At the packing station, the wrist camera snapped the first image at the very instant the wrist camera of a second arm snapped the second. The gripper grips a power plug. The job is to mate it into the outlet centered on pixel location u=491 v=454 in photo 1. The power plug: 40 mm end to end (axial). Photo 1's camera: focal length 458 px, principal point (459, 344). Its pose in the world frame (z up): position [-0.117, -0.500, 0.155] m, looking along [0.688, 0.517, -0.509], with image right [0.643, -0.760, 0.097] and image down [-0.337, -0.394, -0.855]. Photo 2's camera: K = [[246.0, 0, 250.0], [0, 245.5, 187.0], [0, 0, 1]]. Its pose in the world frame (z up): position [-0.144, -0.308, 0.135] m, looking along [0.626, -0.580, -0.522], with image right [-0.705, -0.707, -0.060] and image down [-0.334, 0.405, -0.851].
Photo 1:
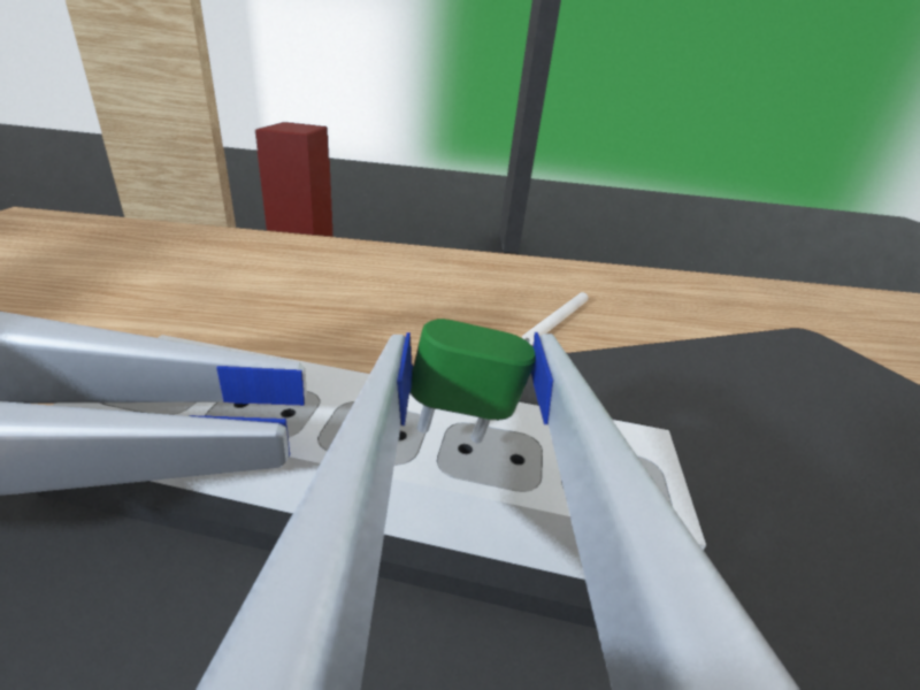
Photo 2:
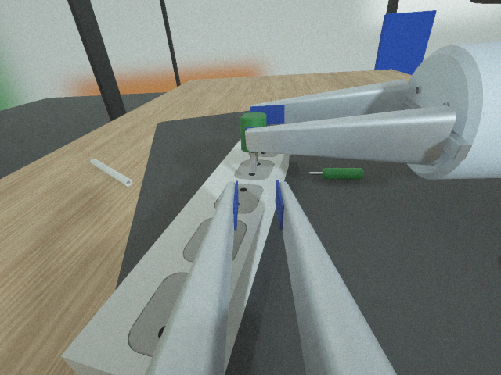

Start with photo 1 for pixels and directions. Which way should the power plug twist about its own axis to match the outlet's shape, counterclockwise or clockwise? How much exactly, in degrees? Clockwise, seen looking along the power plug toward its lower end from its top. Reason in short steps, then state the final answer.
Across its lower end, its midline runs from (416, 428) to (482, 440)
Matched to the outlet, that would run from (417, 424) to (481, 445)
So it's rolled about 11° counterclockwise
Answer: 11° clockwise

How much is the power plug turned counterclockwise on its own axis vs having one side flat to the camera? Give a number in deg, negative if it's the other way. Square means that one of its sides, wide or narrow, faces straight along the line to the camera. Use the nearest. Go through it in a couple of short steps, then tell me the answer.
Across its lower end, its midline runs from (416, 428) to (482, 440)
Square to the camera, that would run from (418, 423) to (481, 445)
So it's rolled about 12° counterclockwise
Answer: +12

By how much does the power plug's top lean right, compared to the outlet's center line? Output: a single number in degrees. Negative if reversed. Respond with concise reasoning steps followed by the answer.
Lower end at (449, 434)
30 mm back along its center line: (472, 365)
If it were straight, that would be at (458, 361)
The difference has a component of 15.0 px right
At about 3.21 px/mm, that's 15.0 / 3.21 = 4.7 mm
Its top leans asin(4.7 / 30) = 9° that way, so its lower end points left
Answer: +9

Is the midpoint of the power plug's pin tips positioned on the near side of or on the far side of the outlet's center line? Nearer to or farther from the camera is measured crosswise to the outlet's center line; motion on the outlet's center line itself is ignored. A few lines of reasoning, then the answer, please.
Photo 1: lower end at (449, 434), outlet at (491, 454)
Photo 2: lower end at (254, 167), outlet at (254, 168)
Let g be the gap along the axis, d the offset away from photo 1's camera, and s the offset to the right in photo 1
s ≈ -15.4 mm
In photo 1 it looks 3.7 mm out along the axis: 0.73 g + 0.68 d + 0.04 s = 3.7
In photo 2 it looks -0.1 mm across the axis (right is positive): -0.98 d + 0.22 s = -0.1
Solving: g = 9.0 mm, d = -3.4 mm
Answer: Near side
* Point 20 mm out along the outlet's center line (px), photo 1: (498, 410)
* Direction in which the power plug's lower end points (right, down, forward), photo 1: [-0.25, 0.82, 0.52]
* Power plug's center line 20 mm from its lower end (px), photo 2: (254, 142)
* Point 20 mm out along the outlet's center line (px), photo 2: (253, 147)
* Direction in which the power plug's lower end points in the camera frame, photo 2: [0.02, 0.92, 0.39]
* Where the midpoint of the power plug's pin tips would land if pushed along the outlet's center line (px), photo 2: (255, 177)
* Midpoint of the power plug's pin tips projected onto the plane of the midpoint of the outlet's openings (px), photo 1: (447, 453)
